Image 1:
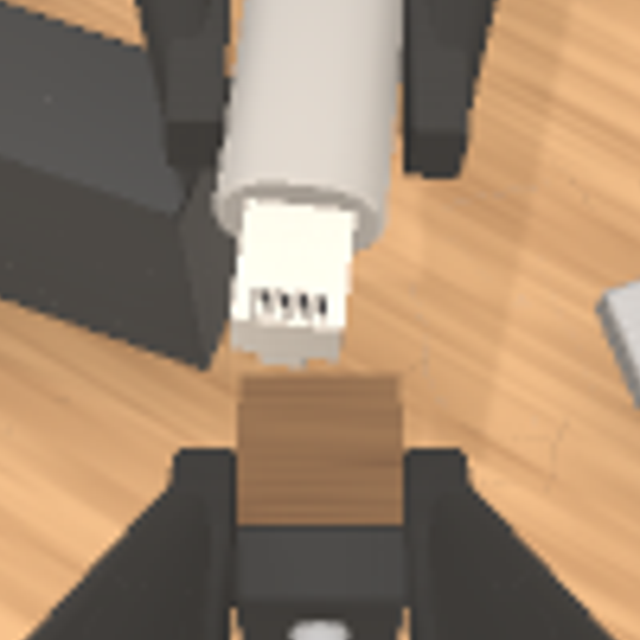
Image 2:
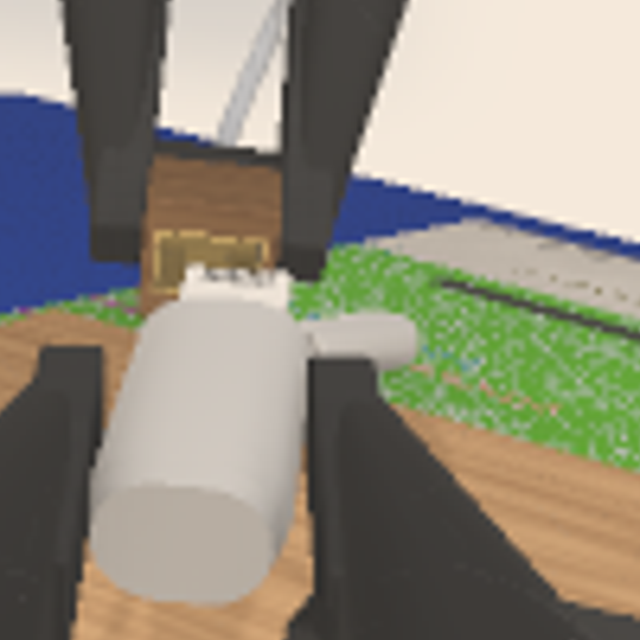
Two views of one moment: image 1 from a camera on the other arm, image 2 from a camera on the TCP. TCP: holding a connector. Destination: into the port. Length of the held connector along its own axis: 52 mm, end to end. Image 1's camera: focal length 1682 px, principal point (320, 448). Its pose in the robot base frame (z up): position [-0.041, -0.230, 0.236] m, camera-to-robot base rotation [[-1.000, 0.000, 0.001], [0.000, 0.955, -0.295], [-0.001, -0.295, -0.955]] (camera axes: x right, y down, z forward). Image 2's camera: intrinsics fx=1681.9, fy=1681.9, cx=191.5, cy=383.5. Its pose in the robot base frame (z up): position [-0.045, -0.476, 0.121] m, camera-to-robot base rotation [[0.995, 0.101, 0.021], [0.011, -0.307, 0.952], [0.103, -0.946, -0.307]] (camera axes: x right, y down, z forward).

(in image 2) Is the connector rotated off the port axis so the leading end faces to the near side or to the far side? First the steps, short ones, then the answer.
Leading end at (238, 295)
50 mm back along its center line: (183, 535)
If it were straight, that would be at (238, 515)
The difference has a component of 22.4 px to the far side
At about 10.03 px/mm, that's 22.4 / 10.03 = 2.2 mm
Its tail end leans asin(2.2 / 50) = 3° that way, so its leading end points to the near side
Final answer: near side
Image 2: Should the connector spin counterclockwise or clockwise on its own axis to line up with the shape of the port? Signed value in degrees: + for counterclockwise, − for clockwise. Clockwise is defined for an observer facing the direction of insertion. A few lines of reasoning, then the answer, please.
Across its leading end, its midline runs from (187, 291) to (289, 299)
Matched to the port, that would run from (187, 288) to (289, 302)
So it's rolled about 4° counterclockwise
Final answer: -4
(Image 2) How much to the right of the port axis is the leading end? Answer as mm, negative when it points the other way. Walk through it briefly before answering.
Leading end at (238, 295), port at (208, 266)
Gap along the axis ≈ 7.6 mm
Pushed straight in, it lands at (238, 271)
Its miss has a component of 30.4 px right
Scale that way ≈ 8.54 px/mm
Offset = 30.4 / 8.54 = 3.6 mm
Final answer: 3.6
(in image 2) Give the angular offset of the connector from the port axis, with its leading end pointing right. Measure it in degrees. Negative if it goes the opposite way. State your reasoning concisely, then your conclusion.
Leading end at (238, 295)
50 mm back along its center line: (183, 535)
If it were straight, that would be at (238, 515)
The difference has a component of 55.3 px left
At about 11.55 px/mm, that's 55.3 / 11.55 = 4.8 mm
Its tail end leans asin(4.8 / 50) = 6° that way, so its leading end points right
Final answer: 6
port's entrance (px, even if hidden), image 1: (319, 405)
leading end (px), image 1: (285, 340)
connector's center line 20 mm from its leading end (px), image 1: (303, 183)
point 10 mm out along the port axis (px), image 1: (319, 318)
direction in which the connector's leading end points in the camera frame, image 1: [-0.09, 0.88, -0.46]
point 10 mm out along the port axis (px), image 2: (206, 299)
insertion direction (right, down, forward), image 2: [0.02, -0.43, 0.90]
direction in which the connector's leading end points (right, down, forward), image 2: [0.12, -0.46, 0.88]
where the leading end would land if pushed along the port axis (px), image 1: (284, 406)
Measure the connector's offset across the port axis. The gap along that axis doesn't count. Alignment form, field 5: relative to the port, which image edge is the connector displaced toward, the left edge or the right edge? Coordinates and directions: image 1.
Left edge
